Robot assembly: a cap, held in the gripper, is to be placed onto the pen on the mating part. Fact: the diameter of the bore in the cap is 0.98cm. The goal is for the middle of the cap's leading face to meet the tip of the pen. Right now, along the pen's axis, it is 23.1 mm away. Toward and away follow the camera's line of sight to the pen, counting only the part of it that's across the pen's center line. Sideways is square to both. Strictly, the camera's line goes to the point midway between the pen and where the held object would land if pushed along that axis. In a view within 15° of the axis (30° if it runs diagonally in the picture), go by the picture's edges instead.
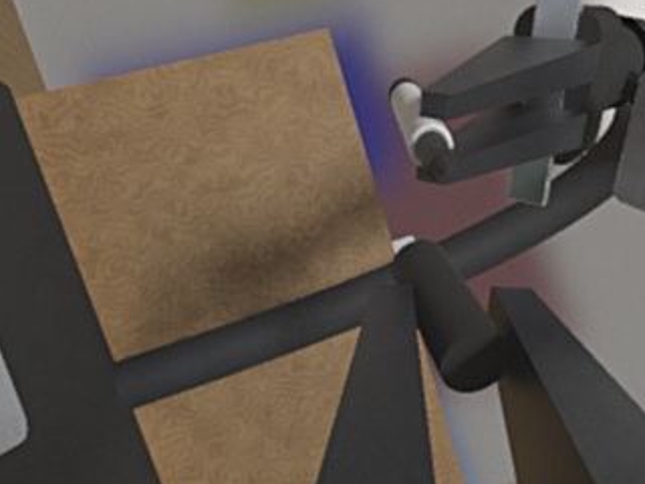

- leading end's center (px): [418, 264]
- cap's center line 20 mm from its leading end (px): [448, 317]
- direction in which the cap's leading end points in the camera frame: [-0.22, -0.52, 0.82]
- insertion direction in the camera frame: [-0.07, -0.52, 0.85]
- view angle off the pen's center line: 20°
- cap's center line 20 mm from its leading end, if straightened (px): [431, 316]
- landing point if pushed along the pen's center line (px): [407, 221]
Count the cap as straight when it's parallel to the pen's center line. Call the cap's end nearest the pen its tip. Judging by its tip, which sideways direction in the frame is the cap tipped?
Left
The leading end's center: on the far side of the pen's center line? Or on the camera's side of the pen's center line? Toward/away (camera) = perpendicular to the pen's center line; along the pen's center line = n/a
far side
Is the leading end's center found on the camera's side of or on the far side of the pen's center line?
far side
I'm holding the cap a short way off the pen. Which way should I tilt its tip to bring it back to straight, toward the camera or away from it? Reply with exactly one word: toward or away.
away
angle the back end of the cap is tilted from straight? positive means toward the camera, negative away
-4°
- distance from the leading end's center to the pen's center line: 13.8 mm
